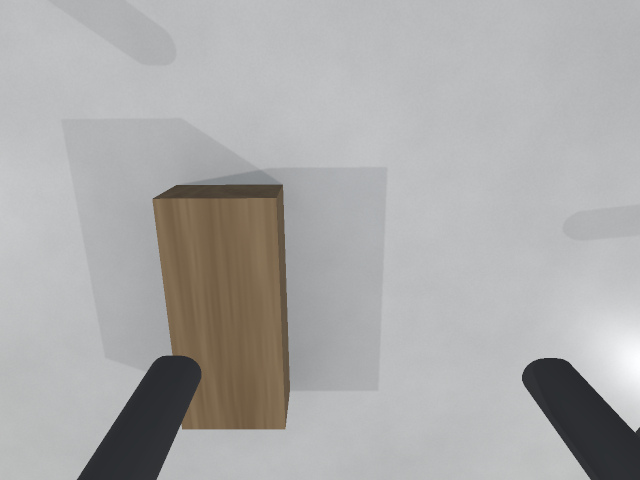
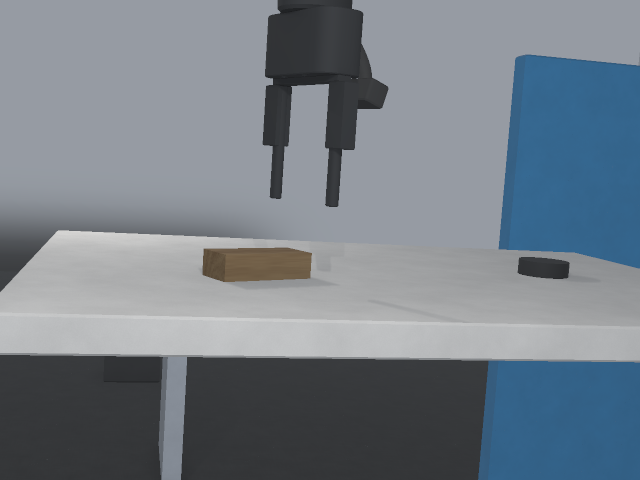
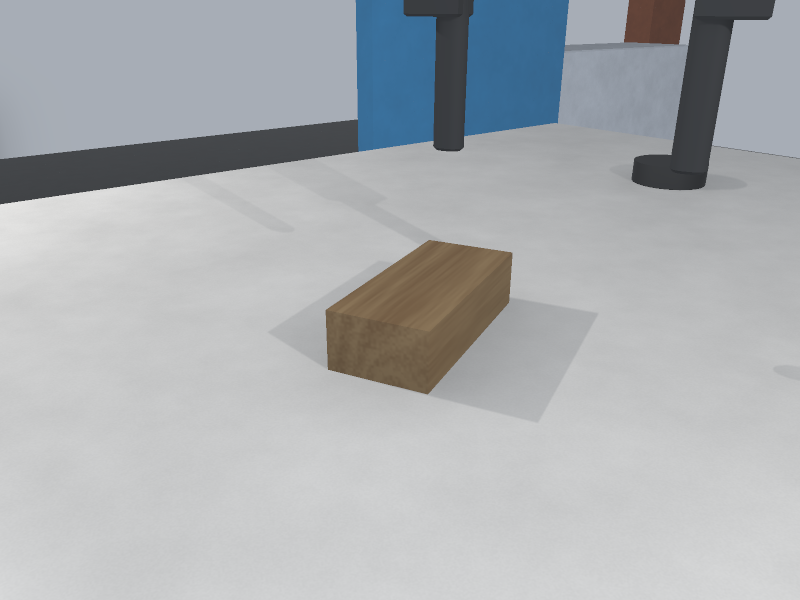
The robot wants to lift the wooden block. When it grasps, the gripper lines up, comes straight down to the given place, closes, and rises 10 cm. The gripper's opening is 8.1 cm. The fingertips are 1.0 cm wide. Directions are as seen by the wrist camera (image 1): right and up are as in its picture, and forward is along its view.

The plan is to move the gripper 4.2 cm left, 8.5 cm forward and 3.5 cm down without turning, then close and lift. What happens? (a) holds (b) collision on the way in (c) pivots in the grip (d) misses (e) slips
a

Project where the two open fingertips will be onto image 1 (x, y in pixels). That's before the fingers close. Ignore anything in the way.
(160, 390) and (339, 391)

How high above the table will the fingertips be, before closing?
0.8 cm

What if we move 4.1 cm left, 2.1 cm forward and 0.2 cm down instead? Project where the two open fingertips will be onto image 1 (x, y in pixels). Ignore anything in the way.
(88, 354) and (354, 356)

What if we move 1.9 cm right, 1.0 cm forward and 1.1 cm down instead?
(279, 399) and (571, 401)

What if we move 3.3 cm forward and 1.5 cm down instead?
(230, 383) and (473, 385)
